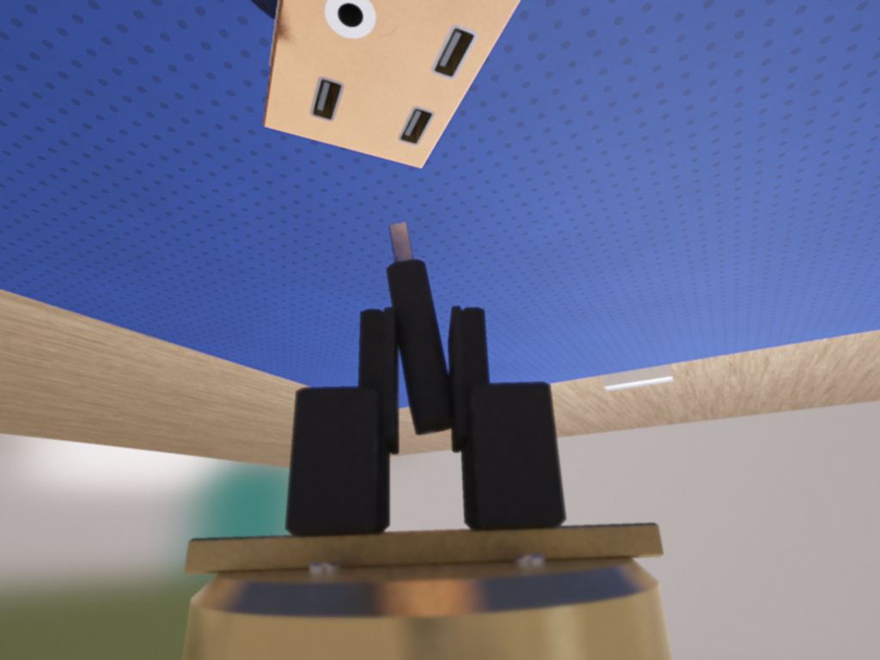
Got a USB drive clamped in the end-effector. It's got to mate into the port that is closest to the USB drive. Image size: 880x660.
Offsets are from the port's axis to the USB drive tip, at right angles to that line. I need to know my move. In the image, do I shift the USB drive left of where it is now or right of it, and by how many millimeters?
Right of it, 5 mm
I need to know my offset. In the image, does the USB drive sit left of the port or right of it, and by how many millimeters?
Left of it, 5 mm
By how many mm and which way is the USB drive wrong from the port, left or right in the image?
5 mm left
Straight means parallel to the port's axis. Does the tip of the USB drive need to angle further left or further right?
Further right
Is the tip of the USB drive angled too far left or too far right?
Too far left
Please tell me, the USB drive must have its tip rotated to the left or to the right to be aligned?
To the right.
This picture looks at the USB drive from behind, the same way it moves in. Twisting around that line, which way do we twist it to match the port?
Clockwise.
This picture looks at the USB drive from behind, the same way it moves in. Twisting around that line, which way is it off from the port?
Counterclockwise.
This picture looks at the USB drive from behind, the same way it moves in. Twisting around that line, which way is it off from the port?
Counterclockwise.
